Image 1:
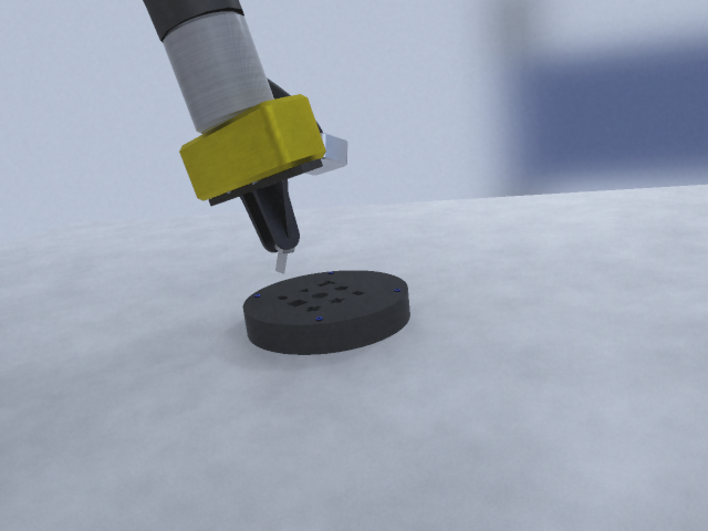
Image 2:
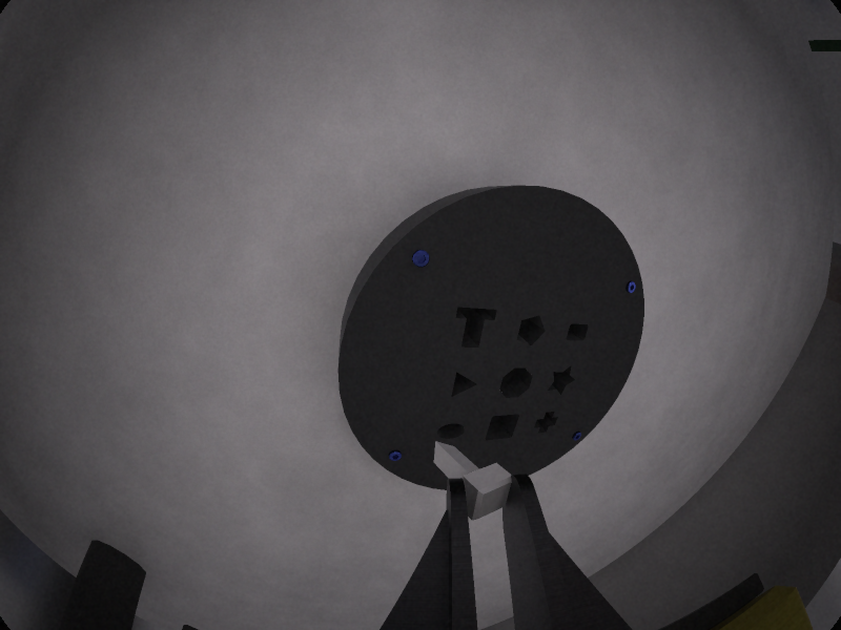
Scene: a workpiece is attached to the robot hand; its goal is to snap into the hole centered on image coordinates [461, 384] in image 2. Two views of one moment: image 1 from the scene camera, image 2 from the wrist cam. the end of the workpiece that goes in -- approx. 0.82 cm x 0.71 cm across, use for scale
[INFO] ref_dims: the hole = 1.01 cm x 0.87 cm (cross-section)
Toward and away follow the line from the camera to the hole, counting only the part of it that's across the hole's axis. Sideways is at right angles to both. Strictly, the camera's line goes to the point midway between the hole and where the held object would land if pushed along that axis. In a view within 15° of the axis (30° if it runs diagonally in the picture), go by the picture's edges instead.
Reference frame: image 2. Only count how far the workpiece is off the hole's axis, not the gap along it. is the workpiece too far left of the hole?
yes
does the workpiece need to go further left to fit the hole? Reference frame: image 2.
no
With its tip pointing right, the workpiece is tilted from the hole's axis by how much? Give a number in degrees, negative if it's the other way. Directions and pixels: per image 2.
-18
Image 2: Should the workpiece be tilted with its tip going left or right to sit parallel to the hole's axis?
Right
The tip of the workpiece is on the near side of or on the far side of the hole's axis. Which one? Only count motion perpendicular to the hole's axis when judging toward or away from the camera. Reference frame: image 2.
Far side
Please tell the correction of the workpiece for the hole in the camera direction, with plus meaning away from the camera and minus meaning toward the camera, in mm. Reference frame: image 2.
-6.3 mm
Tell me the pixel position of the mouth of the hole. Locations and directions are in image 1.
(304, 290)
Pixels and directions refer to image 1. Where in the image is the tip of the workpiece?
(281, 271)
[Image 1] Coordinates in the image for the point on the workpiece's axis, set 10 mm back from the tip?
(282, 260)
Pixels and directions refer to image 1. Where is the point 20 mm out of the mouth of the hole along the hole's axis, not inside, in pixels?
(301, 266)
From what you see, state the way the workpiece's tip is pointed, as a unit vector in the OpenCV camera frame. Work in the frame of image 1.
[-0.18, 0.92, 0.35]
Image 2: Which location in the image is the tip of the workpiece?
(440, 449)
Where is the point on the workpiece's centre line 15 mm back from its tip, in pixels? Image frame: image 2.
(469, 477)
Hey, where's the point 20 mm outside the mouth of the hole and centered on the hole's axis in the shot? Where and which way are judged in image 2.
(483, 420)
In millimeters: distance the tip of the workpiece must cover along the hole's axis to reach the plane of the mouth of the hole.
17.5 mm
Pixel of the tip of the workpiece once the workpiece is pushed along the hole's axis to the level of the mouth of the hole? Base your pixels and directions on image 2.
(428, 415)
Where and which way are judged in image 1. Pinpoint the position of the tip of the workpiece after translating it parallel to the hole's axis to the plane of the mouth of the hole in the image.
(284, 292)
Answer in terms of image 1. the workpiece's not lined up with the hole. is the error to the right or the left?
to the left
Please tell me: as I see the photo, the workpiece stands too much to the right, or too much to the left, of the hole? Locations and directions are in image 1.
Too much to the left
